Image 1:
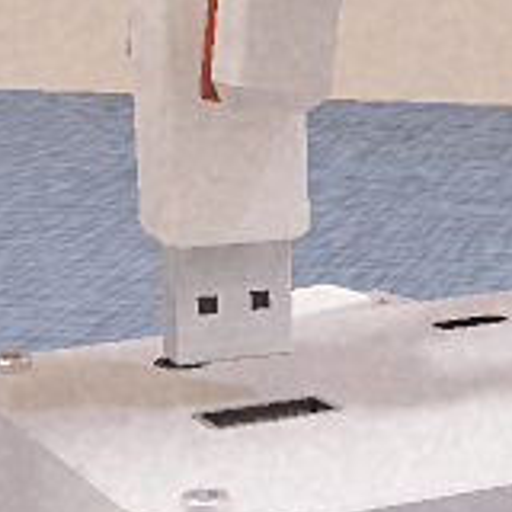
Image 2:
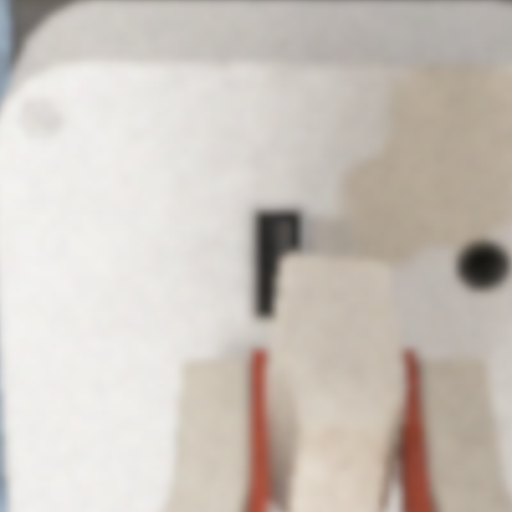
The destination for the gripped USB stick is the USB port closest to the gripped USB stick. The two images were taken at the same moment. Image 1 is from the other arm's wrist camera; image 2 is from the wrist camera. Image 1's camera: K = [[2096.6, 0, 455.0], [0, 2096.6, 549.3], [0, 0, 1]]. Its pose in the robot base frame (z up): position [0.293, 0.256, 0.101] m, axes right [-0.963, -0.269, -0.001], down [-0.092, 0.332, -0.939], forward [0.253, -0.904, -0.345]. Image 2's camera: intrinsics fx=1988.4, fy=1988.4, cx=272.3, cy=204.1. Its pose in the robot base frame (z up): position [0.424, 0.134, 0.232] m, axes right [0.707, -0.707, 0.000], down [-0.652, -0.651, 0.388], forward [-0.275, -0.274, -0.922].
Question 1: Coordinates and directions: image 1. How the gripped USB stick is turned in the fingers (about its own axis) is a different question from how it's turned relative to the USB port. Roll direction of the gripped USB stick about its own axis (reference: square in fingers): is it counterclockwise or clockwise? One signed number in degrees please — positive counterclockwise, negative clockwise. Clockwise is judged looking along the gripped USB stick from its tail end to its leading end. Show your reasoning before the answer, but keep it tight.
Across its leading end, its midline runs from x=169, y=361 to x=287, y=348
Square in the fingers, that would run from x=171, y=362 to x=284, y=347
So it's rolled about 6° clockwise
So: -6

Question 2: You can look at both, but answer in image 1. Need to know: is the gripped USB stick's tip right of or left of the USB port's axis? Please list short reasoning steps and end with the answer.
Leading end at x=229, y=354, USB port at x=267, y=412
Gap along the axis ≈ 4.8 mm
Pushed straight in, it lands at x=230, y=402
Its miss has a component of 36.2 px left
Scale that way ≈ 10.26 px/mm
Offset = 36.2 / 10.26 = 3.5 mm
So: left

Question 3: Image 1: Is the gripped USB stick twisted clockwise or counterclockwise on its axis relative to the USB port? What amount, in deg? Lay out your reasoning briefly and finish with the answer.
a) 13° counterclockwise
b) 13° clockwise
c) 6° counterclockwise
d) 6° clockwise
Across its leading end, its midline runs from x=169, y=361 to x=287, y=348
Matched to the USB port, that would run from x=171, y=362 to x=284, y=347
So it's rolled about 6° clockwise
So: d

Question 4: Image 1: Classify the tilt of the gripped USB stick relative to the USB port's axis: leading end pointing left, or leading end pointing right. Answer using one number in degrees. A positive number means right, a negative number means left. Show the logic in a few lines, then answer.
Leading end at x=229, y=354
20 mm back along its center line: x=221, y=149
If it were straight, that would be at x=221, y=149
The difference has a component of 0.0 px right
At about 10.63 px/mm, that's 0.0 / 10.63 = 0.0 mm
Its tail end leans asin(0.0 / 20) = 0° that way
So: 0

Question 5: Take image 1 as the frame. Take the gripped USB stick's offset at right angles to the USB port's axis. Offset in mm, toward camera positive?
-3.9 mm

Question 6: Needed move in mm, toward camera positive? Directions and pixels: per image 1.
3.9 mm

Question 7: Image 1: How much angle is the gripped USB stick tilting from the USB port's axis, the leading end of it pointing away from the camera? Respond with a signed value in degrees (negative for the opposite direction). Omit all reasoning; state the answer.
0

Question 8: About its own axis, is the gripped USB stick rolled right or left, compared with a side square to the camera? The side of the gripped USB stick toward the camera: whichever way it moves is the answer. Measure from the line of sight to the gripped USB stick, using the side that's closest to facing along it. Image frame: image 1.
right
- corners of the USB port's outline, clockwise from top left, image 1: x=197, y=414, x=314, y=397, x=337, y=409, x=218, y=427
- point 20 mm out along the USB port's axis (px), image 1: x=260, y=207
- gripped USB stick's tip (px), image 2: x=326, y=270
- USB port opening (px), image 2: x=277, y=265
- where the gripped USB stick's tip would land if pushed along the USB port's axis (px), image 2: x=325, y=250
